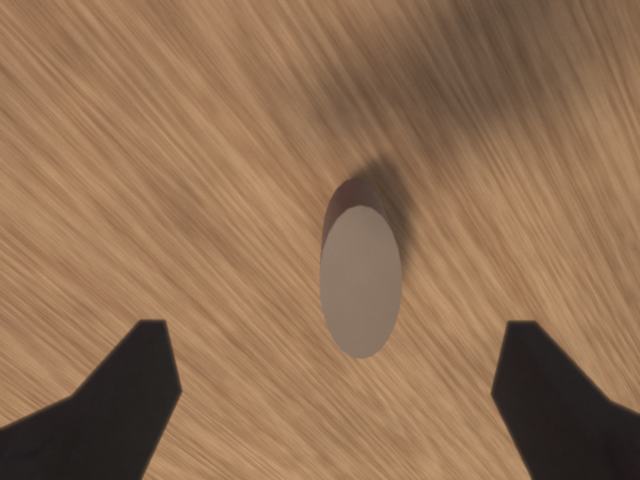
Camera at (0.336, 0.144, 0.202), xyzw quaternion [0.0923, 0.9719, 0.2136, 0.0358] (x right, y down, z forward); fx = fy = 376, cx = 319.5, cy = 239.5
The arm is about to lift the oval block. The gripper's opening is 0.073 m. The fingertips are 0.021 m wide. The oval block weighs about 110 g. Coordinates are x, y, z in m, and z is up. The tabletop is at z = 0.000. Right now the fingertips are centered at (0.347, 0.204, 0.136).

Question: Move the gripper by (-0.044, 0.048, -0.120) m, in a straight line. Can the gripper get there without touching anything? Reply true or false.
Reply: false

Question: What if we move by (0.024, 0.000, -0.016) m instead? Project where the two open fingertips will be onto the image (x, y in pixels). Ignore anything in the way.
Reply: (115, 328) and (382, 329)

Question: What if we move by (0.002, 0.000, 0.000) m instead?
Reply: (167, 359) and (490, 361)

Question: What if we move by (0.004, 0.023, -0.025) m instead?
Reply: (217, 358) and (451, 360)

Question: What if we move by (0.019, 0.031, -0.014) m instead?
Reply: (170, 410) and (413, 413)

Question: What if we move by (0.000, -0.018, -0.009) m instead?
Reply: (161, 271) and (482, 270)

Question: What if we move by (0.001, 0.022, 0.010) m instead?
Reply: (187, 462) and (509, 467)

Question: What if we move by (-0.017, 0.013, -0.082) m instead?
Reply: (293, 242) and (463, 241)

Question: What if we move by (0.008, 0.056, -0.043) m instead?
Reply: (247, 390) and (433, 391)
